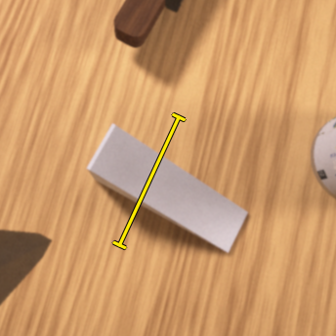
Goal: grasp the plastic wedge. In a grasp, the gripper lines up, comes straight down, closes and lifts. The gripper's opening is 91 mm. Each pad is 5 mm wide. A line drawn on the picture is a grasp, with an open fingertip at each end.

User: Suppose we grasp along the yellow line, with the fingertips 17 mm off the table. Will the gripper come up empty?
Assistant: No.
